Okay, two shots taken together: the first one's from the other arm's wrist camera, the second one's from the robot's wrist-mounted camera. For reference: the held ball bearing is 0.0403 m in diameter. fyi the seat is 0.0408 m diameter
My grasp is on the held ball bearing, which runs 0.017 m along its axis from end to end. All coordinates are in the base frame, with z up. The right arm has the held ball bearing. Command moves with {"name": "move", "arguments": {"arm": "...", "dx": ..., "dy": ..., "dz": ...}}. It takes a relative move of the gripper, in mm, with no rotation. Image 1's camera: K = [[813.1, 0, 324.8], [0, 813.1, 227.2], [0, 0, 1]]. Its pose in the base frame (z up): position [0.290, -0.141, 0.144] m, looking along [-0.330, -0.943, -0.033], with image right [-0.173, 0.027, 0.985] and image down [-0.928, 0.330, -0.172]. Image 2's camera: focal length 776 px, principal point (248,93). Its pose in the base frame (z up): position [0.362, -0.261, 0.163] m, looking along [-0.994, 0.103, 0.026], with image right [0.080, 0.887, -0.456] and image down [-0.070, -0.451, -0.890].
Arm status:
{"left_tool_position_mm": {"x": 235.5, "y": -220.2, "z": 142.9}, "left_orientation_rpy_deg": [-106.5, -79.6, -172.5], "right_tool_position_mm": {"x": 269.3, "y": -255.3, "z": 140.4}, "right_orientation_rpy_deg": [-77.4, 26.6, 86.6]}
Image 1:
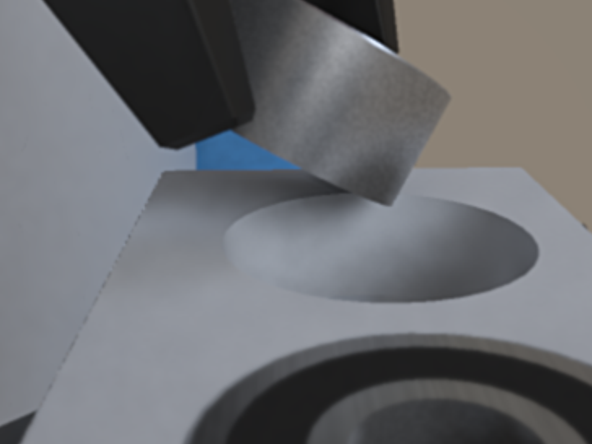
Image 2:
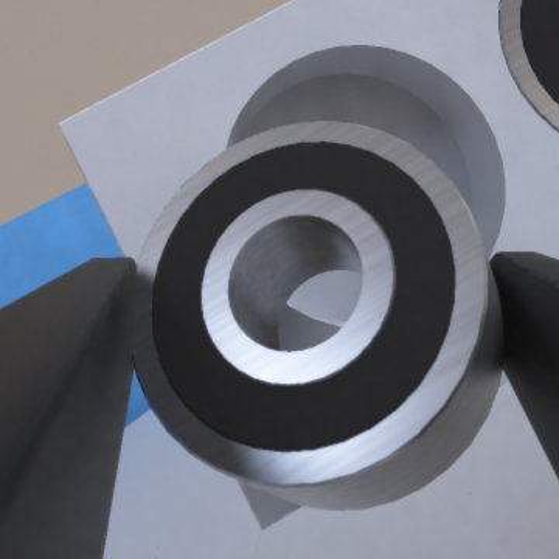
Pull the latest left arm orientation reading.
[-106.5, -79.6, -172.5]
